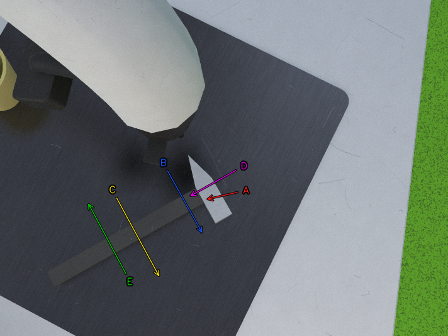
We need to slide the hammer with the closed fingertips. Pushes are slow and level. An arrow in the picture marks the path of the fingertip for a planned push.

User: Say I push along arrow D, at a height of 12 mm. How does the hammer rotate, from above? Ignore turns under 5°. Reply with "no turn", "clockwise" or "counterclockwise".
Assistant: counterclockwise
